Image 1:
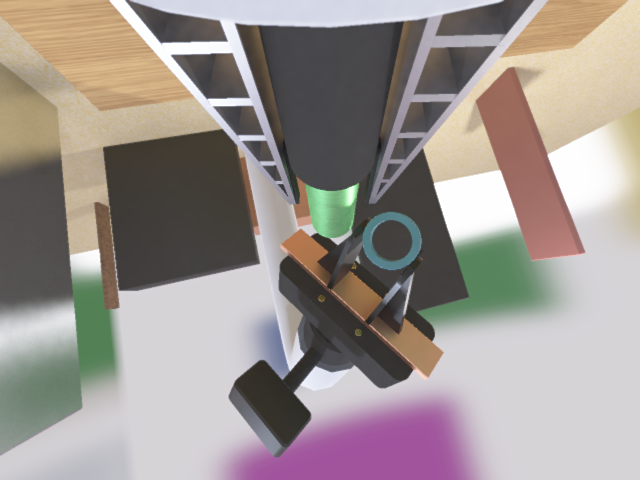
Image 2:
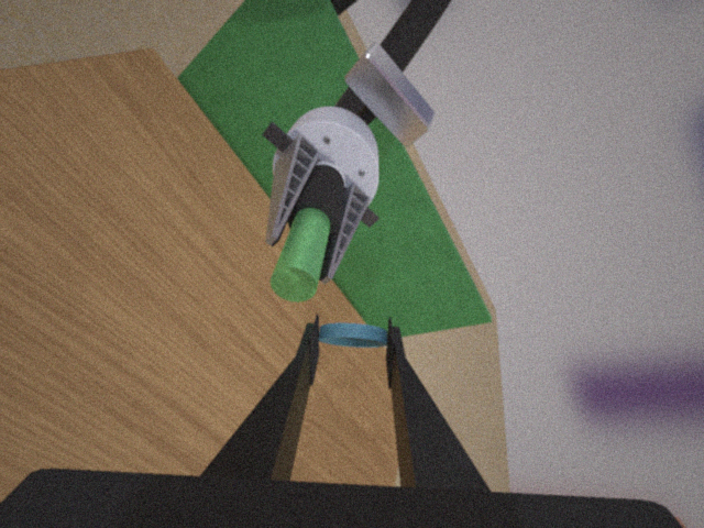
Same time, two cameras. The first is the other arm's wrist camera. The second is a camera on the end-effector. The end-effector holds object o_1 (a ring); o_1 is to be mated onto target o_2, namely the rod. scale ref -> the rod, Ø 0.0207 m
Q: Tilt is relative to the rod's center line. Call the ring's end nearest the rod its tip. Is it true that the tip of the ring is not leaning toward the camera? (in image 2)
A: No
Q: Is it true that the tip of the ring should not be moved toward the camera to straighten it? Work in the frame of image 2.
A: Yes
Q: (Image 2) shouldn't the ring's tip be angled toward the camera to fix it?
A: no
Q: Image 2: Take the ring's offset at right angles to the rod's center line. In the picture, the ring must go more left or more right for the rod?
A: More left
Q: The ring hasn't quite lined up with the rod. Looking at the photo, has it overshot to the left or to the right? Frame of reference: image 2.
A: It has overshot to the right.
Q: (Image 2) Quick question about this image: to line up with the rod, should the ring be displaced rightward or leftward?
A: It should be displaced leftward.
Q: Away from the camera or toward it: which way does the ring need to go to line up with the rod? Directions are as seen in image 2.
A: toward
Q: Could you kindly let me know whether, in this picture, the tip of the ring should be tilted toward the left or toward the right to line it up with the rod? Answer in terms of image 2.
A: The tip should be tilted toward the right.
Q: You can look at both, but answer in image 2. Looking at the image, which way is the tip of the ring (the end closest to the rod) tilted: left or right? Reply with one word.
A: left
